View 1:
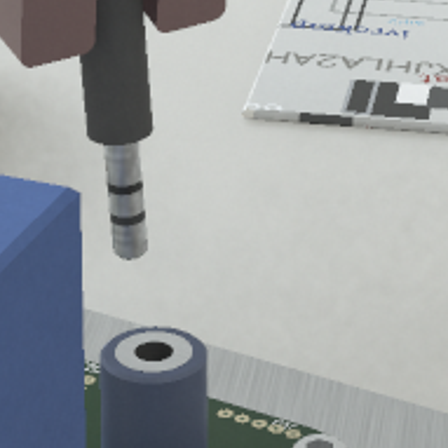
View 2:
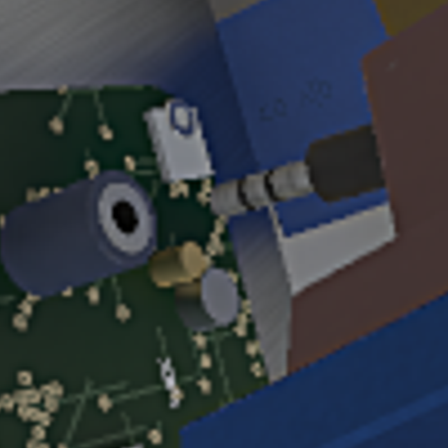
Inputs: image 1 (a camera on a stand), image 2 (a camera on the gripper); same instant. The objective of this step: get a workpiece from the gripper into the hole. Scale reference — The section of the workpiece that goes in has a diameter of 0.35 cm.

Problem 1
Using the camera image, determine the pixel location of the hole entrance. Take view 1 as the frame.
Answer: (153, 351)
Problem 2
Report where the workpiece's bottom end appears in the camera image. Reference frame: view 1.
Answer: (131, 253)
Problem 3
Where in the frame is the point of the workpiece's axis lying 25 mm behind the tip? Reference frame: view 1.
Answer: (111, 30)
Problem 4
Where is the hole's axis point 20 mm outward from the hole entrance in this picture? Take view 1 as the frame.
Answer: (152, 180)
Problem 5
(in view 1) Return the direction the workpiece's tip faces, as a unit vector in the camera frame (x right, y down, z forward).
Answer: [0.02, 0.92, 0.40]
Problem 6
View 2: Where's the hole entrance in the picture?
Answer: (125, 217)
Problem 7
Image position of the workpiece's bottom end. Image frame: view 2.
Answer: (215, 203)
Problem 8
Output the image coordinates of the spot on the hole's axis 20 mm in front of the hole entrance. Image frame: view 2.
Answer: (262, 165)
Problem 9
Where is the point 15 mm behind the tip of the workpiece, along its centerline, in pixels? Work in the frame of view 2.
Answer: (332, 168)
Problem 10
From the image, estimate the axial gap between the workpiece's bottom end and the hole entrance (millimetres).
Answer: 11.7 mm
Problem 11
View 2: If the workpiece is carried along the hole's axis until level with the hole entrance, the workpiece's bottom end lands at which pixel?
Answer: (137, 231)
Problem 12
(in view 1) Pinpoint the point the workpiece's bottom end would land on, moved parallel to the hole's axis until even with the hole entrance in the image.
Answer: (132, 353)
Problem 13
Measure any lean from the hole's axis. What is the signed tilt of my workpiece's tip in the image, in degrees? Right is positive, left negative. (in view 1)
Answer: 4°
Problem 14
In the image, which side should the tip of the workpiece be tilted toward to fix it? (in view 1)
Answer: Left
